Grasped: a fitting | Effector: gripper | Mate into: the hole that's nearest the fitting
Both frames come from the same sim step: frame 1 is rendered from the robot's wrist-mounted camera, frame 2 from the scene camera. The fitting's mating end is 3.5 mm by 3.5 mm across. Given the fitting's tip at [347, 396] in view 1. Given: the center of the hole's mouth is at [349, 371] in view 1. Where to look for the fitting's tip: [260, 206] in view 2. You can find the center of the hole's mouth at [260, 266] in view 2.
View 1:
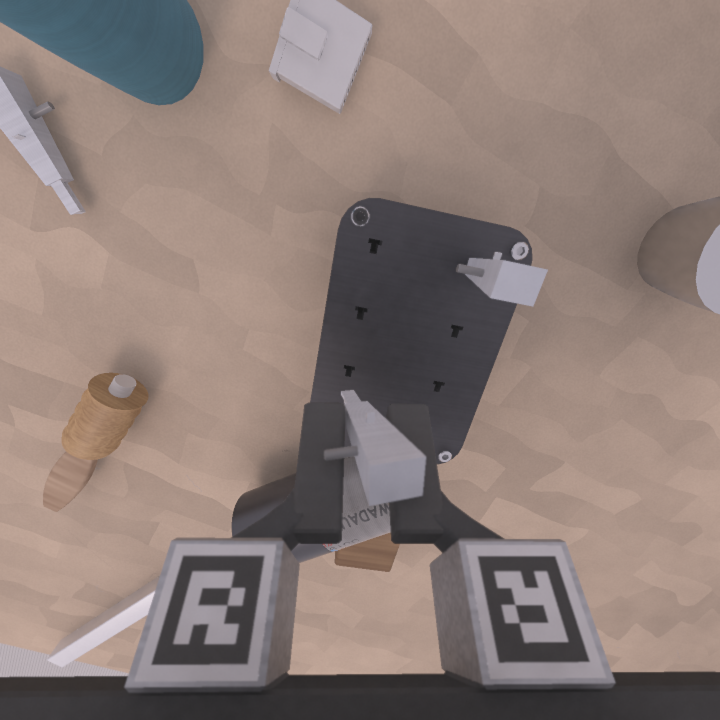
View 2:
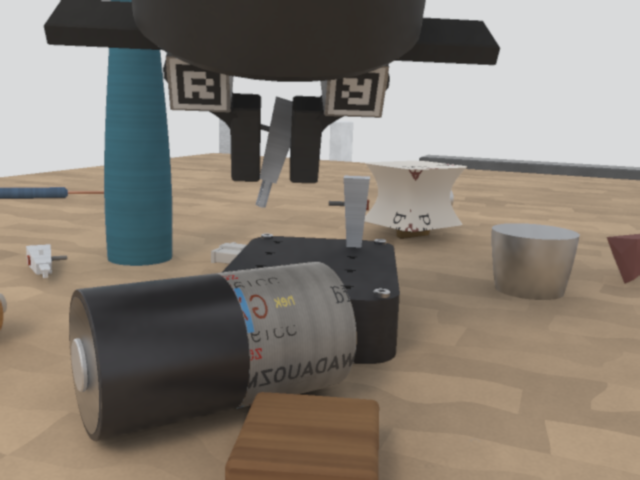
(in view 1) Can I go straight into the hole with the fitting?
Not yet. Tilt the fitting's tail end 15° to the left and 5° away from the viewer, pivoting on its tip. Twist it 10° clockwise, as seen from its tail end. Shift the fitting 1.8 mm away from the viewer. Then push it straight in.
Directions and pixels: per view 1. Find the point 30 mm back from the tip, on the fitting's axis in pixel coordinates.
[385, 461]
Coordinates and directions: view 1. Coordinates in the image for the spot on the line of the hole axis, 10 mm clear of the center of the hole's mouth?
[348, 385]
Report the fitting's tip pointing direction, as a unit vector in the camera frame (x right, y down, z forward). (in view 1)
[-0.27, -0.30, 0.91]
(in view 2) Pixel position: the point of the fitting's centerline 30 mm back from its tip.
[285, 119]
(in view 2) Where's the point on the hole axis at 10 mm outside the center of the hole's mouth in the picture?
[260, 237]
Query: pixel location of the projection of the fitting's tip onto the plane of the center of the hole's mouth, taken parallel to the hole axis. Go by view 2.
[259, 265]
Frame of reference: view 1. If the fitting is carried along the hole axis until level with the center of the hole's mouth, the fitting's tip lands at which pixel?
[348, 366]
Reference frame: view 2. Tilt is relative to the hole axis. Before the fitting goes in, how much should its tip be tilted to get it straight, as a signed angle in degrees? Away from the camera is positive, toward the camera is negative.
+5°
